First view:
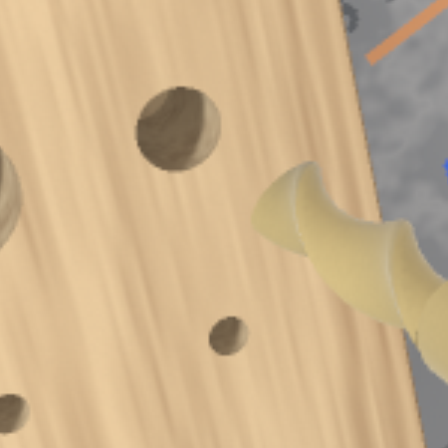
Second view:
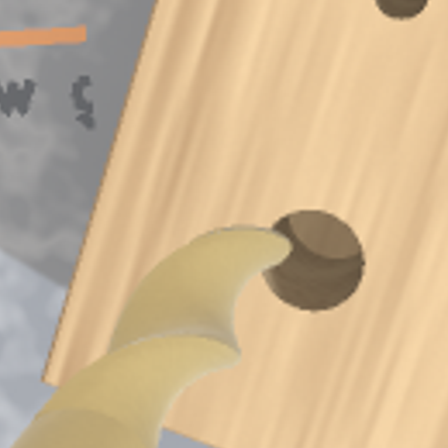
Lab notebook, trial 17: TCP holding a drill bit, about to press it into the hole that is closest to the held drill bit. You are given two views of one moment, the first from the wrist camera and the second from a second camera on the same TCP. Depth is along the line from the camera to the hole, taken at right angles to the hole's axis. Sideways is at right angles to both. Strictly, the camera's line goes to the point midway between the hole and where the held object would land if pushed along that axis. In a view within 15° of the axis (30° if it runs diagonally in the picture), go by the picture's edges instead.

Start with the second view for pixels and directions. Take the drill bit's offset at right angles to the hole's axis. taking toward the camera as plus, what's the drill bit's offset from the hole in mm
+3.4 mm
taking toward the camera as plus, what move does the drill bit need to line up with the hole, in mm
-3.4 mm
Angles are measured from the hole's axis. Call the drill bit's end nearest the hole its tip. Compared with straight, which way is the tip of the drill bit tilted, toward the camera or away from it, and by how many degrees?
Toward the camera, 5°
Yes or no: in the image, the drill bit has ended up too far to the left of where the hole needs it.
Yes
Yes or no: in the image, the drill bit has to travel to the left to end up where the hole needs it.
No
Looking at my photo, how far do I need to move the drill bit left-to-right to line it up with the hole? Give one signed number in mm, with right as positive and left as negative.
+7.7 mm
